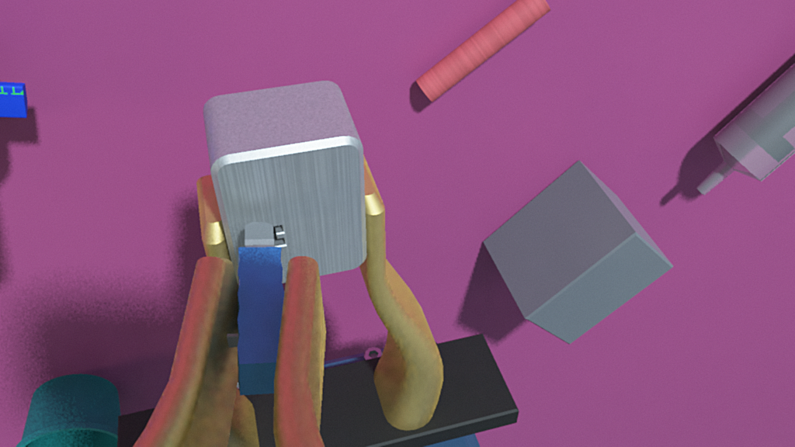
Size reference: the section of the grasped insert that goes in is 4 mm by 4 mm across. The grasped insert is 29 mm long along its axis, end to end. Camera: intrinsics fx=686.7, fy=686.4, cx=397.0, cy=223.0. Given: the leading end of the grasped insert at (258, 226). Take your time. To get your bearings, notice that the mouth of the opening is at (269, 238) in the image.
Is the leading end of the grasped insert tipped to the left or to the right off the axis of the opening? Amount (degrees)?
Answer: Right, 6°
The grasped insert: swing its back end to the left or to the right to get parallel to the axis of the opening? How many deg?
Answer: Right, 6°
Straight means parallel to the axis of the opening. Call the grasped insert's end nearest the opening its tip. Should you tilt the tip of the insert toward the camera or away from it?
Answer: toward
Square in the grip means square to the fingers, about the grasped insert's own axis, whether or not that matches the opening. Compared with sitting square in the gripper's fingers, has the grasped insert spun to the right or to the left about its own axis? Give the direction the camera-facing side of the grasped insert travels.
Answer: Right
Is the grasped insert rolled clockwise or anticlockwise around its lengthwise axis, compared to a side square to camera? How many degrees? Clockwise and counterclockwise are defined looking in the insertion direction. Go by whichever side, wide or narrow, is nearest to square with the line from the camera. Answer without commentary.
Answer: Clockwise, 1°
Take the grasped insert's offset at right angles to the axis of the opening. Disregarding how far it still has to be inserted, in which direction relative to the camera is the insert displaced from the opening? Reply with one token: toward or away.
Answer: toward
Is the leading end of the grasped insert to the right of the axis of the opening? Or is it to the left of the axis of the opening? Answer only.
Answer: Left
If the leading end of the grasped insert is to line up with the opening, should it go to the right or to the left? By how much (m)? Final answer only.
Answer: Right, 0.0013 m
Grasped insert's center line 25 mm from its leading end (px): (262, 353)
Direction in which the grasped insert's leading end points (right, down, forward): [-0.17, -0.61, 0.77]
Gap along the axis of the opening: 0.0021 m
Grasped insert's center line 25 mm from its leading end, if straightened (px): (284, 363)
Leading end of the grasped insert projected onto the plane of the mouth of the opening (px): (256, 217)
